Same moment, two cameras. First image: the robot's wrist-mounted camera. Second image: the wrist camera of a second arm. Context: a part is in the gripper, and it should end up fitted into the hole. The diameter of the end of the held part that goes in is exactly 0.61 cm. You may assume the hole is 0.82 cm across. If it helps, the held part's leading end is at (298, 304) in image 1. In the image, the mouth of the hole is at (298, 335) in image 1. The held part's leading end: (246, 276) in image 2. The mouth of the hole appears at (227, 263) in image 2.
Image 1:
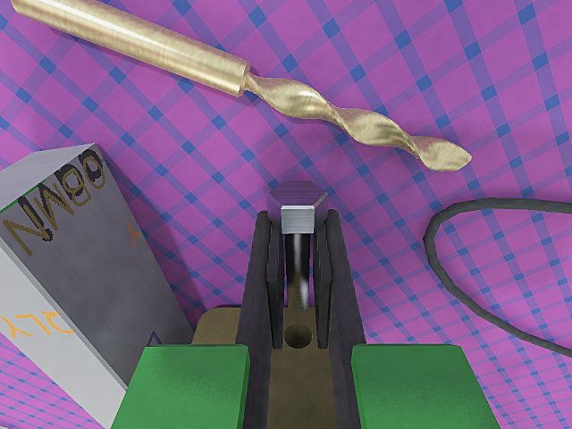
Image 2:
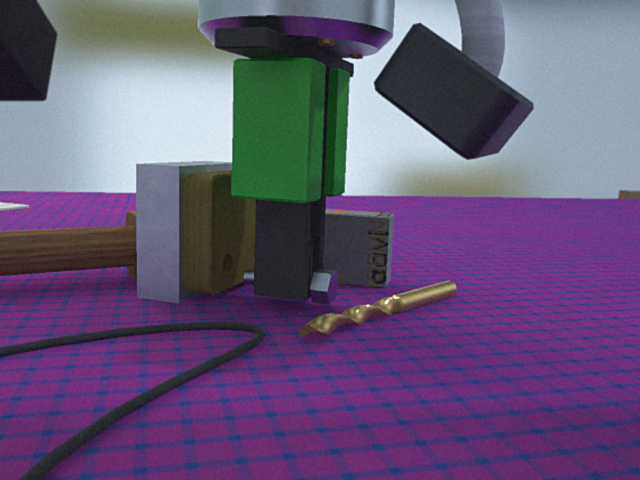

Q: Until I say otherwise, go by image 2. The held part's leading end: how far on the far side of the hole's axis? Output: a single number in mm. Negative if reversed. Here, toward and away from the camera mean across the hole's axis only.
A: +0.9

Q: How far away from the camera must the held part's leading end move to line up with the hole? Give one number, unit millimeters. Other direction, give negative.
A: -0.9

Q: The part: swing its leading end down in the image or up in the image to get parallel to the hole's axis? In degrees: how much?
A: 0°

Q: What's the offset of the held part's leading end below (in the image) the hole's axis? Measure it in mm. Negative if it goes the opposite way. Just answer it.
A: +4.1
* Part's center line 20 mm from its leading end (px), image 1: (297, 251)
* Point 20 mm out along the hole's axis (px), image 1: (296, 287)
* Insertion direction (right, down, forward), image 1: [0.04, 0.83, 0.56]
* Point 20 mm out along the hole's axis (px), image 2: (273, 269)
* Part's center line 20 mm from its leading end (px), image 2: (292, 282)
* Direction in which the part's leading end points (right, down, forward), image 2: [-0.93, -0.10, 0.35]
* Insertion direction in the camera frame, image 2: [-0.94, -0.09, 0.34]
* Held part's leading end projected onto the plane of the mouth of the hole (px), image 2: (227, 274)
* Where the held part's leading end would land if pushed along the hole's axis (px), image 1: (298, 323)

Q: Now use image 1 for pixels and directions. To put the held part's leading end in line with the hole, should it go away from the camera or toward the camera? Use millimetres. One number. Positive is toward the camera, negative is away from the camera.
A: +4.2

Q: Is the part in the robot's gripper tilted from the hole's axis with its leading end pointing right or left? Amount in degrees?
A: 1° left

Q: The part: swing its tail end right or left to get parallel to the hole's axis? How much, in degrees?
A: 1° left
